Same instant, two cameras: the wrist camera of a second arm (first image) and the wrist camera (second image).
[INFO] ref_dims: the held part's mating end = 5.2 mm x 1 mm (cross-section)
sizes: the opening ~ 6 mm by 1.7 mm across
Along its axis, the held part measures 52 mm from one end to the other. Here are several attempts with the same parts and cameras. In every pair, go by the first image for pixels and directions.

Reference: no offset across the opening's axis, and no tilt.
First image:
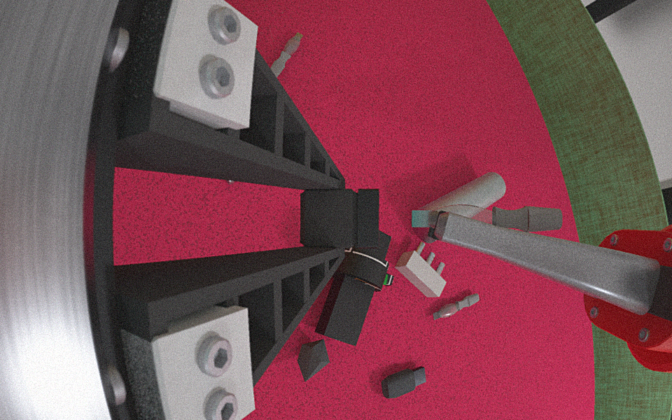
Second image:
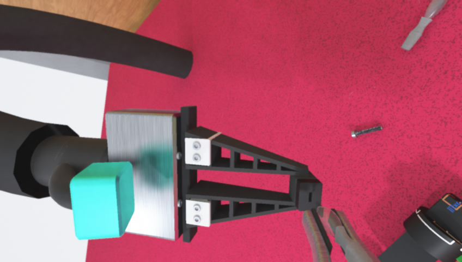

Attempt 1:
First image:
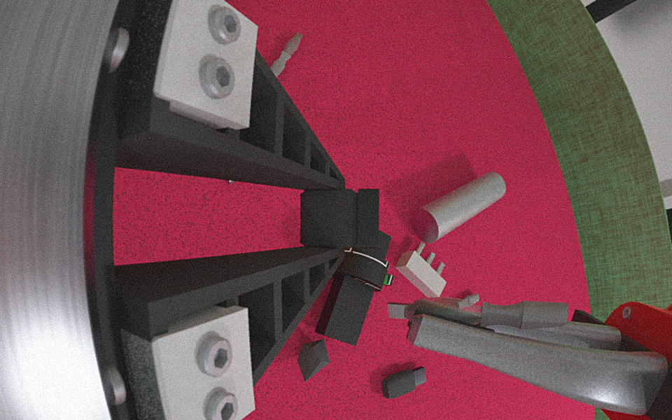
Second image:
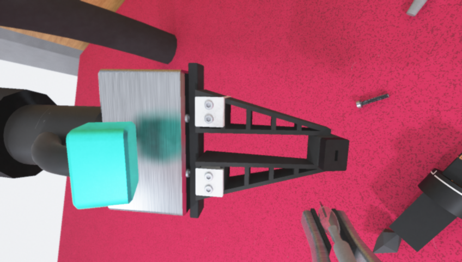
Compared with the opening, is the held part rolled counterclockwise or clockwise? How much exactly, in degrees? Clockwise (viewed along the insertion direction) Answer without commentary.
counterclockwise, 23°
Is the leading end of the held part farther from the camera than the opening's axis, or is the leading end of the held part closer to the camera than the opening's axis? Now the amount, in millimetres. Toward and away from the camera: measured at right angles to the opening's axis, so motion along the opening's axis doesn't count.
closer, 4.4 mm
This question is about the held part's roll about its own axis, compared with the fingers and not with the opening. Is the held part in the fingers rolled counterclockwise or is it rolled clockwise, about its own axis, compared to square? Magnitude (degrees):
counterclockwise, 23°
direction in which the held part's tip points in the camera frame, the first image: [-0.92, 0.01, 0.38]
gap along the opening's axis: 3.3 mm

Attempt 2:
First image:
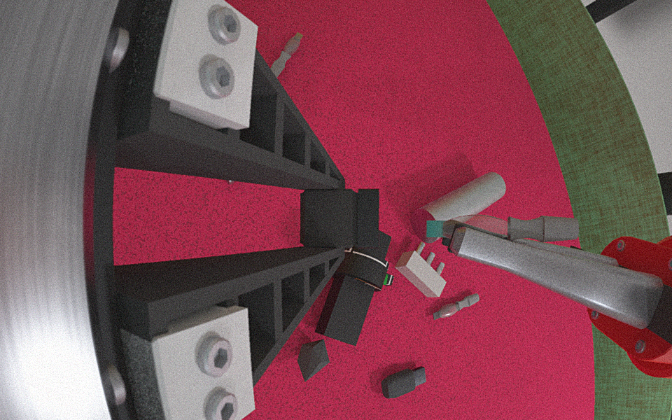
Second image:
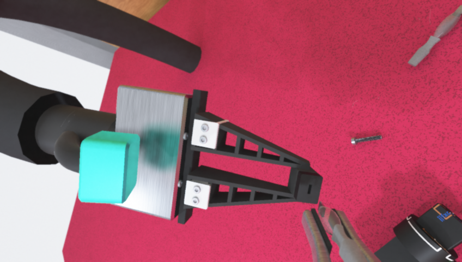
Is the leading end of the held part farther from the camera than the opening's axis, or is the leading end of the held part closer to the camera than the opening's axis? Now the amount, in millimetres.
farther, 0.8 mm
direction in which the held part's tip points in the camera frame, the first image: [-0.97, 0.00, 0.22]
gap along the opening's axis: 15.1 mm
